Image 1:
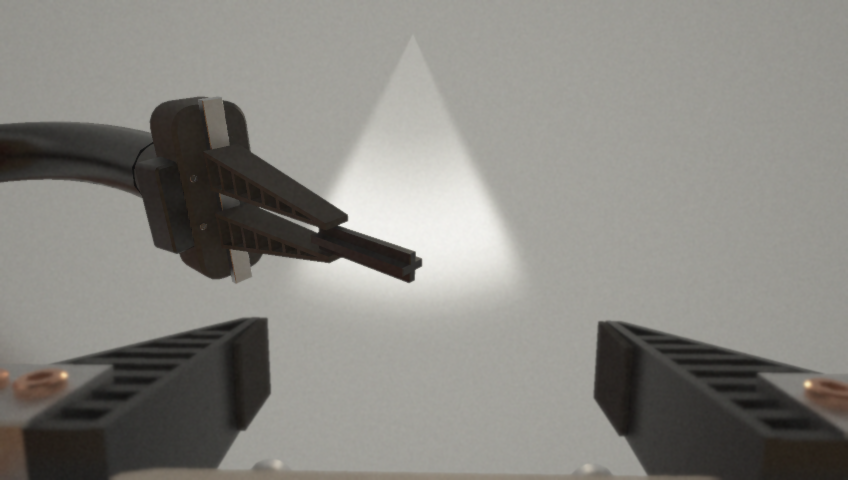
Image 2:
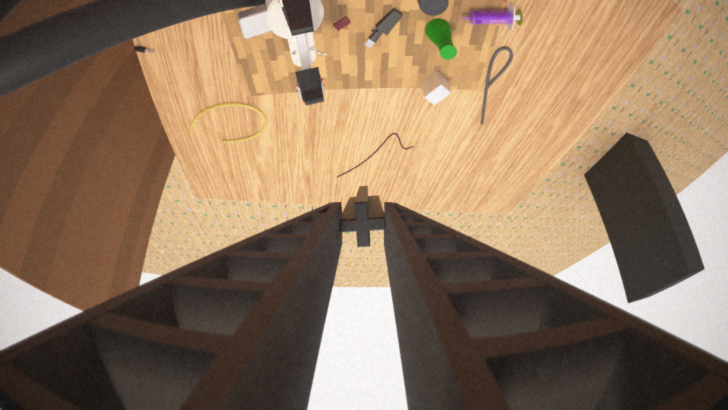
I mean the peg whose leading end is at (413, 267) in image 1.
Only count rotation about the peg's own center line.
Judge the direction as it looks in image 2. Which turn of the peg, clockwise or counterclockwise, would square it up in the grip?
Clockwise
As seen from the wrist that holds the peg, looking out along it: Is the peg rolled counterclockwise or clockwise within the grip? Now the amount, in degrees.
Counterclockwise, 4°
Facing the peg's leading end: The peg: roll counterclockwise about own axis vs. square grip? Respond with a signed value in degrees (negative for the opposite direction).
-4
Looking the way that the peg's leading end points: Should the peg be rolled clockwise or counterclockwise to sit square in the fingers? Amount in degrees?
Clockwise, 4°
